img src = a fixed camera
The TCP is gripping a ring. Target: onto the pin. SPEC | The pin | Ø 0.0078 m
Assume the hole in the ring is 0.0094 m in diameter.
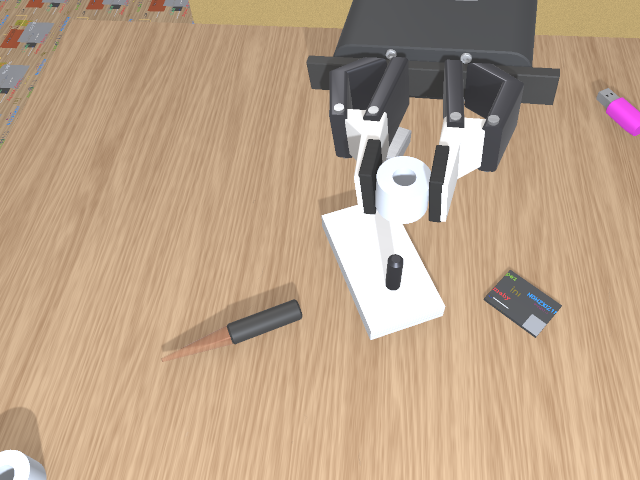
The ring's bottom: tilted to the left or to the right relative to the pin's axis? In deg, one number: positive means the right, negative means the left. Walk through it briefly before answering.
Bottom at [401, 202]
10 mm back along its center line: [403, 188]
If it were straight, that would be at [403, 187]
The difference has a component of 0.0 px to the left
At about 2.47 px/mm, that's 0.0 / 2.47 = 0.0 mm
Its back end leans asin(0.0 / 10) = 0° that way
=> 0
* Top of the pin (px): [395, 259]
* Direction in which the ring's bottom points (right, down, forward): [0.03, 0.56, 0.83]
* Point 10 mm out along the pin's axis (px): [397, 247]
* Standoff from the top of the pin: 44.4 mm
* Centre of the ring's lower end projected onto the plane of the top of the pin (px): [394, 259]
